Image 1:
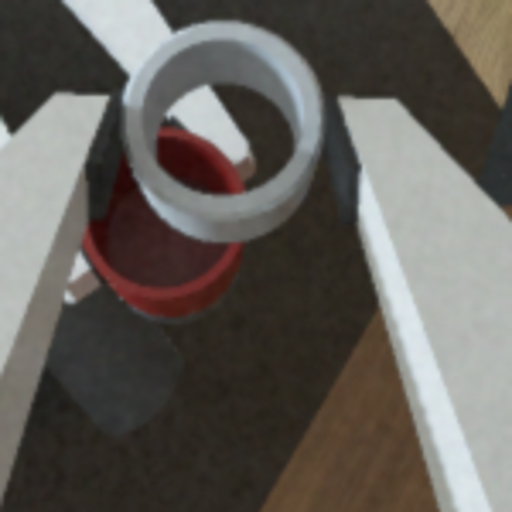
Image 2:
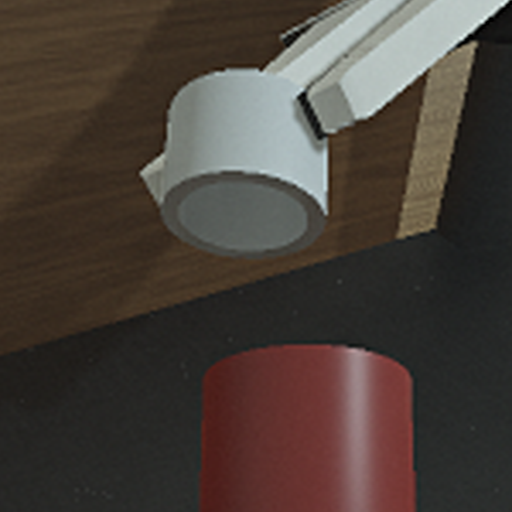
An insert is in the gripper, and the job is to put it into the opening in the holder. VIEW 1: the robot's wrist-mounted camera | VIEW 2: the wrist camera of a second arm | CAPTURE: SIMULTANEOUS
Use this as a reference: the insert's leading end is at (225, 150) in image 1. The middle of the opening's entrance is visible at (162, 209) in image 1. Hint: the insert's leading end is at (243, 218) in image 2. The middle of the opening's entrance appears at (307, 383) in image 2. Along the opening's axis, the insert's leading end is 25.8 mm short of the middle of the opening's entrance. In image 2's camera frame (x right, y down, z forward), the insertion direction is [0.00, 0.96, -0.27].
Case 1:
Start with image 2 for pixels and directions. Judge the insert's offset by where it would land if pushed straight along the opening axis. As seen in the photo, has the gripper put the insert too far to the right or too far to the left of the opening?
It has put it too far to the left.

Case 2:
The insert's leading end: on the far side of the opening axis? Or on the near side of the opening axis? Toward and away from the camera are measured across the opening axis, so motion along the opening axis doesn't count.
Far side

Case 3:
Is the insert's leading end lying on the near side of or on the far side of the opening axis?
Far side

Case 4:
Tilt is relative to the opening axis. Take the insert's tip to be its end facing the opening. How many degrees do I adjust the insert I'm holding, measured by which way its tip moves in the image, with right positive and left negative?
2°

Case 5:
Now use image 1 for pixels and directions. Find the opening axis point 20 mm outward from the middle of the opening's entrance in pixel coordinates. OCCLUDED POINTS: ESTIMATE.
(153, 177)

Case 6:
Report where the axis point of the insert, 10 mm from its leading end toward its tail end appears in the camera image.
(223, 128)

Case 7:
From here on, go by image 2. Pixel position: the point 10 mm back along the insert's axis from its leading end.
(247, 156)

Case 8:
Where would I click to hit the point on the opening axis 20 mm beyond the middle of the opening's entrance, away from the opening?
(307, 242)

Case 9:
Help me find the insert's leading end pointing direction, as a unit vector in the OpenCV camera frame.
[-0.03, 0.96, -0.28]

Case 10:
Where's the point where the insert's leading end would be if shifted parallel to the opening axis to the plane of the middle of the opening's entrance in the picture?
(239, 394)

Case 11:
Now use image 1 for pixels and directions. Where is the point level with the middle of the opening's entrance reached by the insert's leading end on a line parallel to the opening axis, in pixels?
(224, 196)
